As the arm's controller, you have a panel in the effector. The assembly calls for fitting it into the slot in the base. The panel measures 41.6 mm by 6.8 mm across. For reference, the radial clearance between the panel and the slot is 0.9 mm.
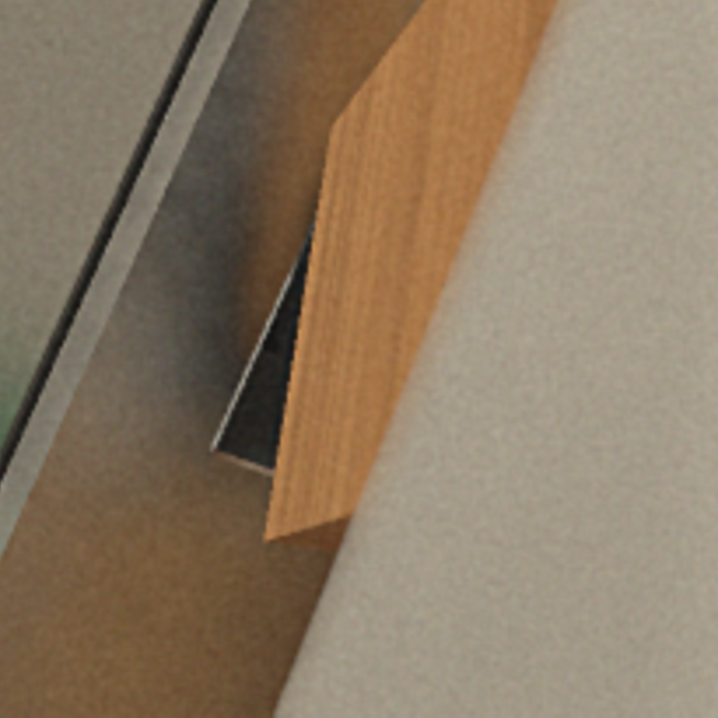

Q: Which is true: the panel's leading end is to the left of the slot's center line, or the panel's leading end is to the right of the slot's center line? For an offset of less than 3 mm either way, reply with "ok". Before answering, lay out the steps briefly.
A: Tip at (331, 328), slot at (332, 283)
Gap along the axis ≈ 10.6 mm
Pushed straight in, it lands at (324, 293)
Its miss has a component of 10.0 px to the left
Scale that way ≈ 9.29 px/mm
Offset = 10.0 / 9.29 = 1.1 mm
Answer: ok

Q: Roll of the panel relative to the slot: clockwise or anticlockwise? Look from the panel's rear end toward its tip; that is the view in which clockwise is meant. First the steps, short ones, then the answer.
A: Across its tip, its midline runs from (299, 322) to (363, 334)
Matched to the slot, that would run from (300, 316) to (362, 340)
So it's rolled about 11° anticlockwise
Answer: anticlockwise

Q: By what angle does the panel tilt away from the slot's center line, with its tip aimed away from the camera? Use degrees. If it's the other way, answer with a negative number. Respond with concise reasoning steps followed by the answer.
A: Tip at (331, 328)
50 mm back along its center line: (467, 217)
If it were straight, that would be at (380, 580)
The difference has a component of 291.9 px nearer to the camera
At about 13.04 px/mm, that's 291.9 / 13.04 = 22.4 mm
Its rear end leans asin(22.4 / 50) = 27° that way, so its tip points further from the camera
Answer: 27

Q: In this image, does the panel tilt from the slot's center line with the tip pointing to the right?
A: no

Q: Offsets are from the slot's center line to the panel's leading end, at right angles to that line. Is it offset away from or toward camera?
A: Away

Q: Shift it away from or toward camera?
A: Toward
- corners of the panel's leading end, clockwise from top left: (330, 128), (391, 140), (332, 551), (263, 541)
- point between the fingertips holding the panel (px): (539, 249)
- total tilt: 30°
